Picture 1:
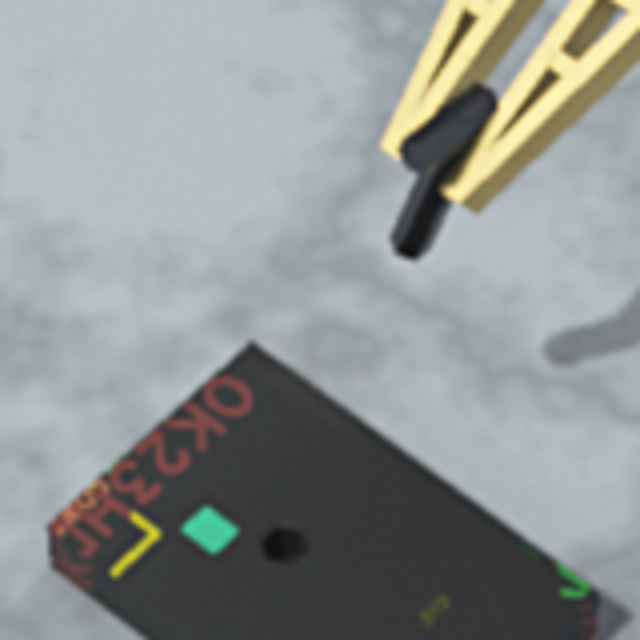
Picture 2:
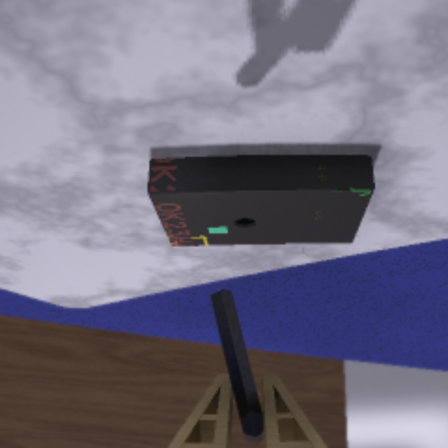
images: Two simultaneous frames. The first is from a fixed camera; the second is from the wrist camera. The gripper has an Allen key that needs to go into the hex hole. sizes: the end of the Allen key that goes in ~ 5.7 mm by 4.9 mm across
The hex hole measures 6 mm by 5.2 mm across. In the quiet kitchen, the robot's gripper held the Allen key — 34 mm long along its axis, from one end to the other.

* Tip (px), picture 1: (408, 245)
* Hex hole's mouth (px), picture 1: (284, 541)
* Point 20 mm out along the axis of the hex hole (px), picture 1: (283, 452)
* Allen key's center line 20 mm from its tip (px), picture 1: (449, 160)
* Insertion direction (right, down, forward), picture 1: [-0.04, 0.64, 0.76]
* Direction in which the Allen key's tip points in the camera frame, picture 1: [-0.28, 0.57, 0.77]
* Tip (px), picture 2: (221, 294)
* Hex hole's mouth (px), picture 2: (244, 223)
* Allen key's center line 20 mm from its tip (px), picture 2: (241, 378)
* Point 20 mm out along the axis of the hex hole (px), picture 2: (245, 287)
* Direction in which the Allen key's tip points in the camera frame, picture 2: [-0.26, -0.91, 0.33]
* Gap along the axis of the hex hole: 30.5 mm
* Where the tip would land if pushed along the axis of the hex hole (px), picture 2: (222, 176)
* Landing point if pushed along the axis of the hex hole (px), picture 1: (406, 386)

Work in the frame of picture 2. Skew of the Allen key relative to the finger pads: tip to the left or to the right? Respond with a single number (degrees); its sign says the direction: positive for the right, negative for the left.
-13

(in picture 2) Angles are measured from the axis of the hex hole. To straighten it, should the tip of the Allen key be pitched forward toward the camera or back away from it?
The tip should be pitched forward toward the camera.

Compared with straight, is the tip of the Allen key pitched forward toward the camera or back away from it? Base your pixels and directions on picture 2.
The tip is pitched back away from the camera.

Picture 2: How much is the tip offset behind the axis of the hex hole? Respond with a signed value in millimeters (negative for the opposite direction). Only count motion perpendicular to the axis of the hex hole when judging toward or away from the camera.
-28.5

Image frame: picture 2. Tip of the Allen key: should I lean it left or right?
Right.
